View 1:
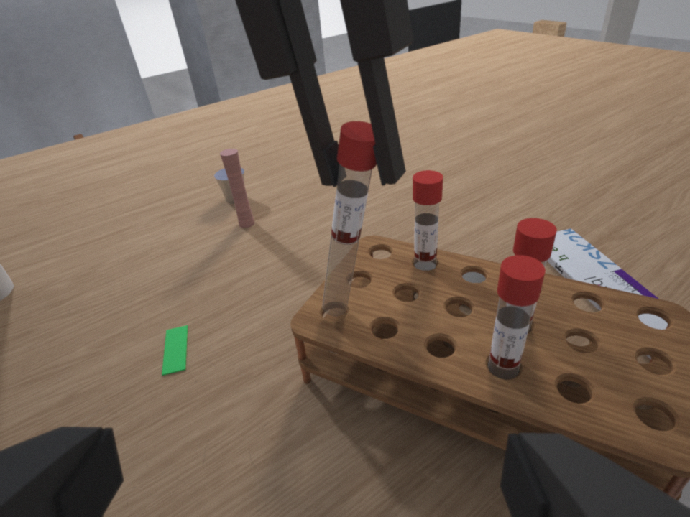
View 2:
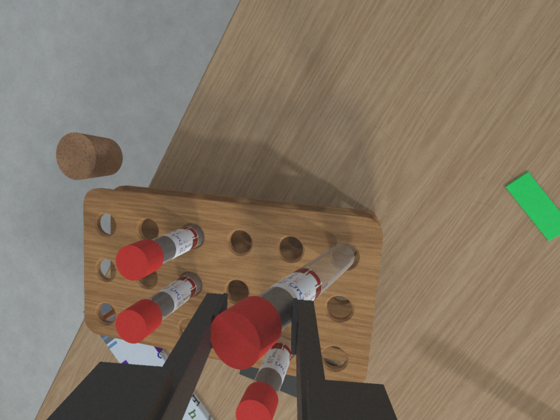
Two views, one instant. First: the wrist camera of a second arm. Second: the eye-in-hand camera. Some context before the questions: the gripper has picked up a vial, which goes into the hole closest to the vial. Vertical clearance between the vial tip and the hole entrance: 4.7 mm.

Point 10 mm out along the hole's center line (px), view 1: (332, 298)
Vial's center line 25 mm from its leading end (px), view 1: (339, 277)
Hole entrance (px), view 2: (344, 256)

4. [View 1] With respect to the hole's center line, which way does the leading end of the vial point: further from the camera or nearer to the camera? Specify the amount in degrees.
7.8 degrees further

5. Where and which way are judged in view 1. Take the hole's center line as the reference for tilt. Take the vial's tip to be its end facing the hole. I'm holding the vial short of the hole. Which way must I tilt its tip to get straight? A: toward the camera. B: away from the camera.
A
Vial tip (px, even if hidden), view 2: (342, 256)
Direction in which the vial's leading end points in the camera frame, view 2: [0.44, -0.09, 0.89]
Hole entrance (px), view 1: (334, 311)

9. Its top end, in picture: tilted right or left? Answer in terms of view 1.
right
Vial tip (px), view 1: (334, 307)
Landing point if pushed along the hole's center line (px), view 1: (335, 313)
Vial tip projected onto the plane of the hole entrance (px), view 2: (342, 254)

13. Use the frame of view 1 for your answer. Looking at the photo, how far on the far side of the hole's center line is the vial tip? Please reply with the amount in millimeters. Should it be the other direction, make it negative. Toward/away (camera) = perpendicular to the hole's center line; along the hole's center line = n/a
-1.7

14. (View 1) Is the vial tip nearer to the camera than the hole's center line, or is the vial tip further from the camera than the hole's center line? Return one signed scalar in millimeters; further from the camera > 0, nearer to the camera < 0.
-1.7

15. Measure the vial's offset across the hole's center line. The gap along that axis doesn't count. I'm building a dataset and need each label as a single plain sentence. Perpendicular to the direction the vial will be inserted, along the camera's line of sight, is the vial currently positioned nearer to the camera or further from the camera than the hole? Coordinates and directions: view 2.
It is positioned nearer to the camera.
